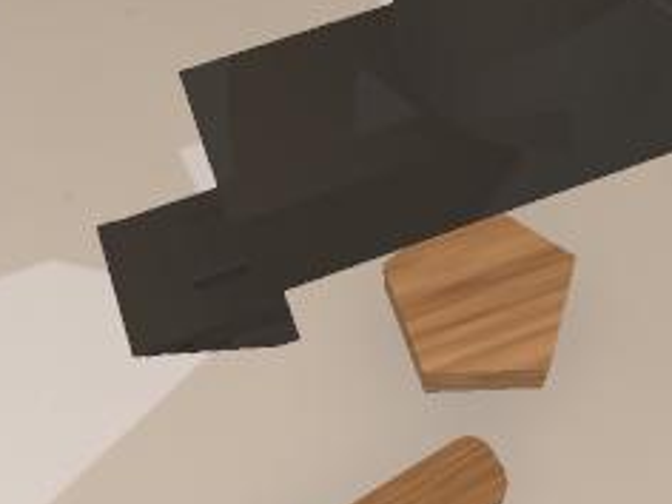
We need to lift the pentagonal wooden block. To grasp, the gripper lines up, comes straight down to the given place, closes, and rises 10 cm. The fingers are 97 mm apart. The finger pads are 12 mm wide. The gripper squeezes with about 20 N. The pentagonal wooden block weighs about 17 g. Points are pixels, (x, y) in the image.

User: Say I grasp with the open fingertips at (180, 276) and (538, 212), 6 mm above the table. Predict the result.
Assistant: A finger catches its edge, and pushes it aside.
